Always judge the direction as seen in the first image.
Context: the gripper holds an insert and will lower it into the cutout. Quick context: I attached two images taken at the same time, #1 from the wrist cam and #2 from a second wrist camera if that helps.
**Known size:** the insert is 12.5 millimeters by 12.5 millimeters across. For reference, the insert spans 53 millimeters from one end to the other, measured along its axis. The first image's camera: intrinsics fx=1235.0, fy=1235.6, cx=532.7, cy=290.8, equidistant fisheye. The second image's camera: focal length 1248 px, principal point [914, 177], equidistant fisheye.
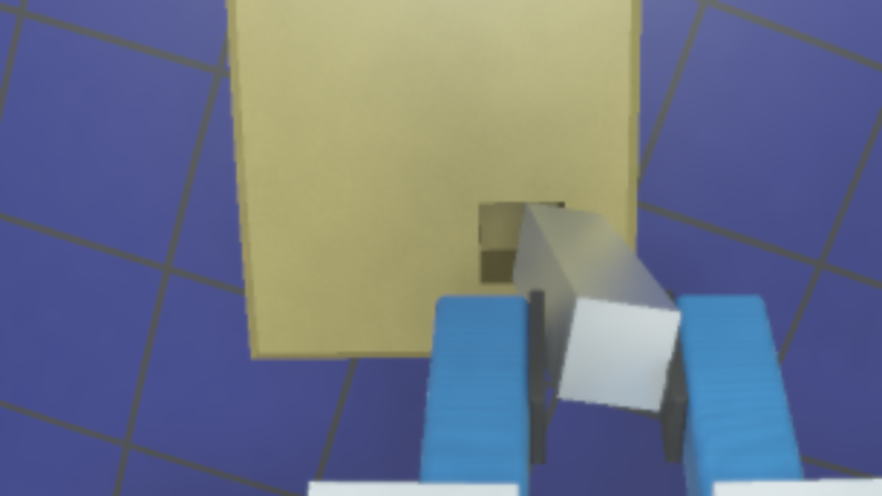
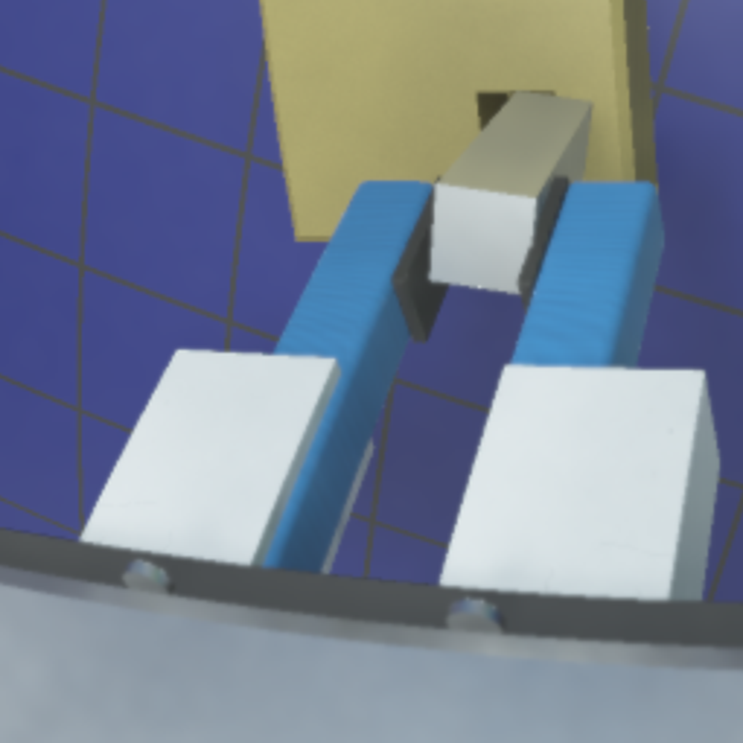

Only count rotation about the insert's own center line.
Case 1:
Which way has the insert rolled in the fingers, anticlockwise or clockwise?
clockwise
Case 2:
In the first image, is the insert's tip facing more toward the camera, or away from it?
away
